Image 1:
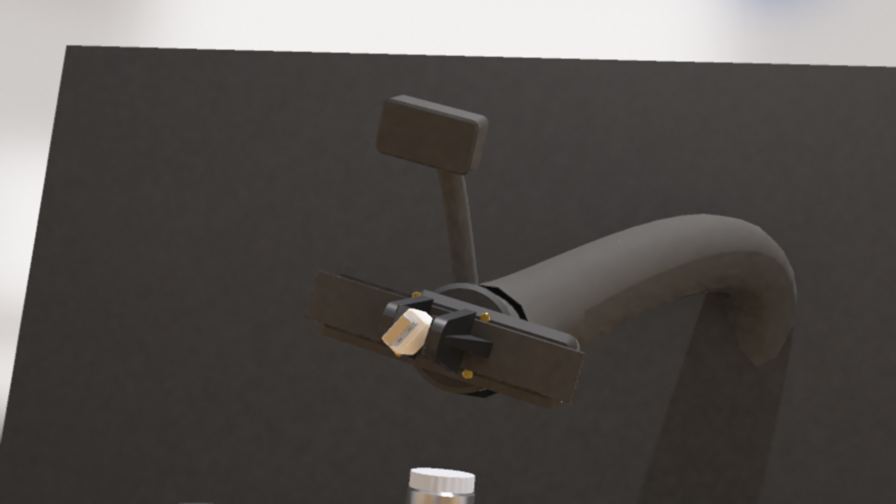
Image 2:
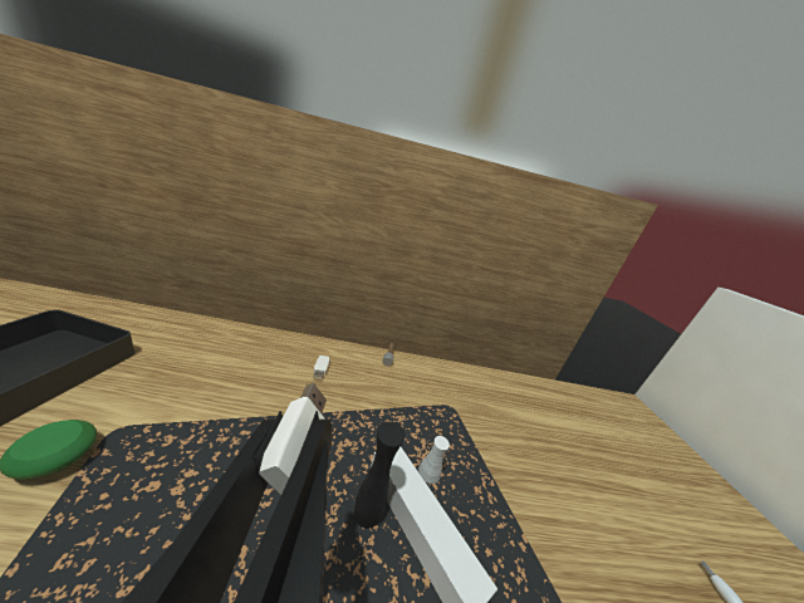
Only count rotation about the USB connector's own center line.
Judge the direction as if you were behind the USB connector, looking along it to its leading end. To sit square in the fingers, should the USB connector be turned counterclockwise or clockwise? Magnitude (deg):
clockwise, 26 deg
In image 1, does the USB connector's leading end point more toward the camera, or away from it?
toward
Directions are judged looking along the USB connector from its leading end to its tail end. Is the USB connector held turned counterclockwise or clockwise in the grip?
clockwise
